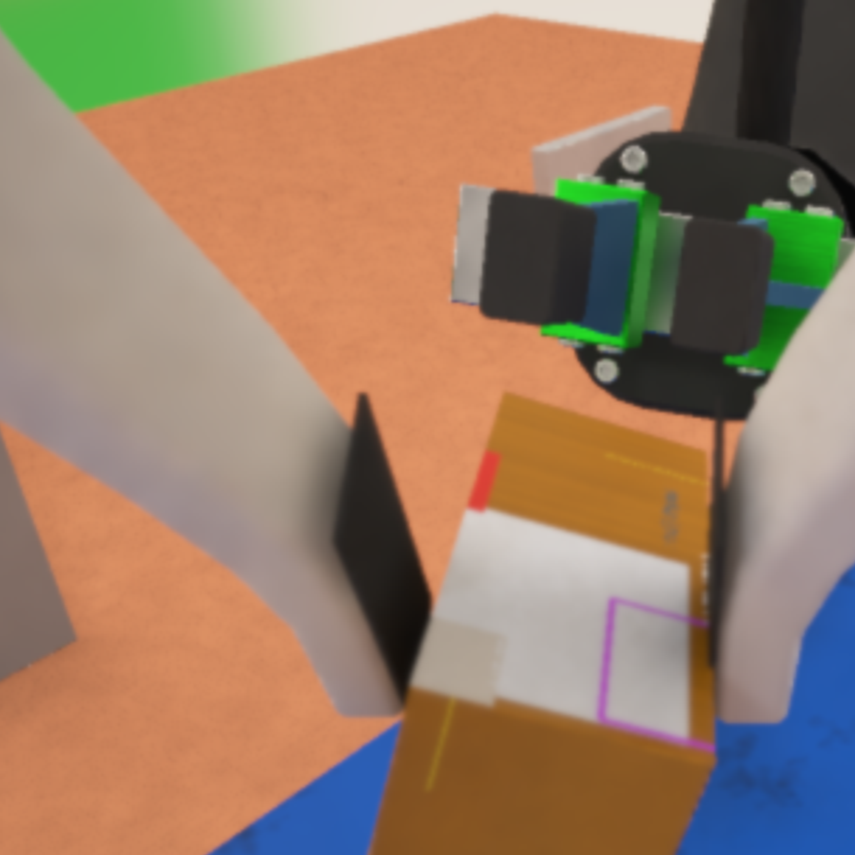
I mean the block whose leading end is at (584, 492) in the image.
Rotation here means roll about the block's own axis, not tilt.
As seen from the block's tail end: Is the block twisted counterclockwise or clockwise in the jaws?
clockwise

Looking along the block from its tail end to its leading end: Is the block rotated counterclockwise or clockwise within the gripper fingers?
clockwise

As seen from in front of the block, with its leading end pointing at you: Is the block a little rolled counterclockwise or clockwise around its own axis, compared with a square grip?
counterclockwise
